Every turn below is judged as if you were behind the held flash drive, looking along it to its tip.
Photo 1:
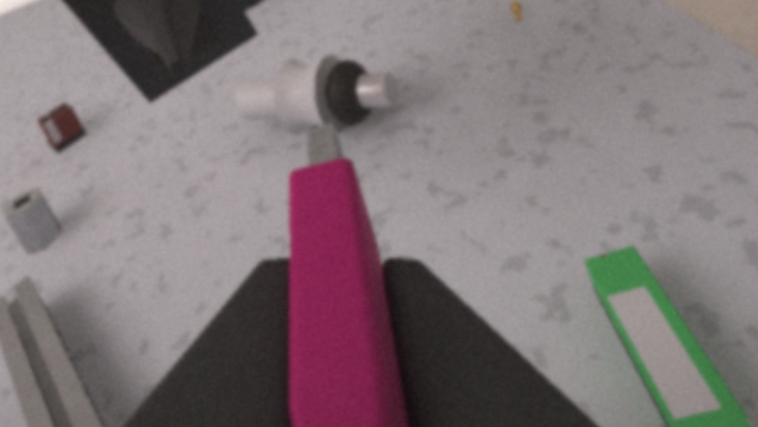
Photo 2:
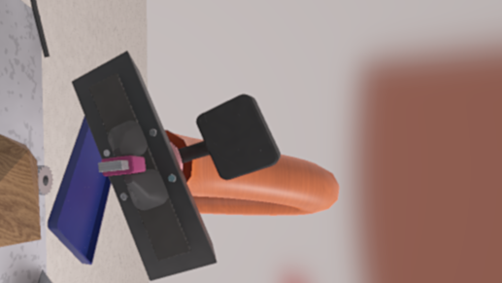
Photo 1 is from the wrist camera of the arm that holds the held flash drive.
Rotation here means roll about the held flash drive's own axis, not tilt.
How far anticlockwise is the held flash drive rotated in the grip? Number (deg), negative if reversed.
16

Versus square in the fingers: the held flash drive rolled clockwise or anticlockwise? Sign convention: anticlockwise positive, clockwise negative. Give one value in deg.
16
